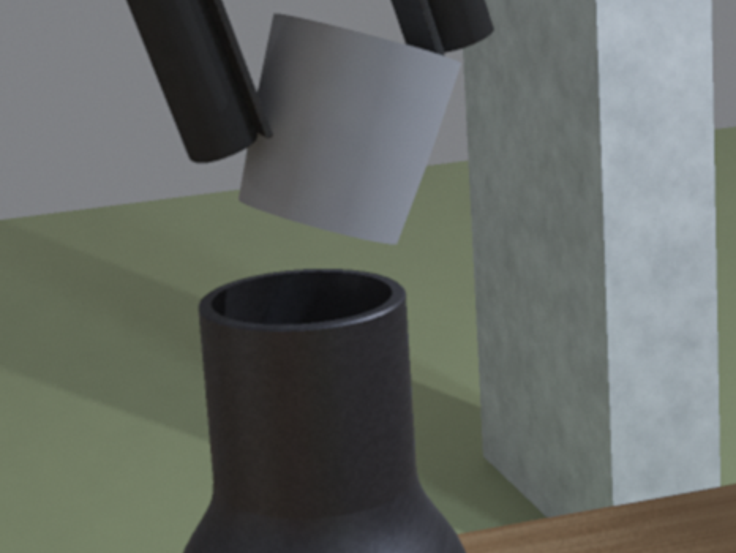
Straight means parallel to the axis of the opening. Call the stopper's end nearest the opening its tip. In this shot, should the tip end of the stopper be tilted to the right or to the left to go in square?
It should be tilted to the right.
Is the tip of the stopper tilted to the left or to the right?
The tip is tilted to the left.
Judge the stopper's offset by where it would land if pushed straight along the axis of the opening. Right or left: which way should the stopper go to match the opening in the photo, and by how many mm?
Left, 3.9 mm
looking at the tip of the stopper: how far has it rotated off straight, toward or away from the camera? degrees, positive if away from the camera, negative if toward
-9°
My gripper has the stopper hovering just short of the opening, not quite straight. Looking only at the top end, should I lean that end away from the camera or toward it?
Toward the camera.
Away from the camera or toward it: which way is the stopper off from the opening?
toward
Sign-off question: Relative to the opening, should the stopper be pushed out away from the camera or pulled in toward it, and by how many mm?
Out away from the camera, 2.6 mm
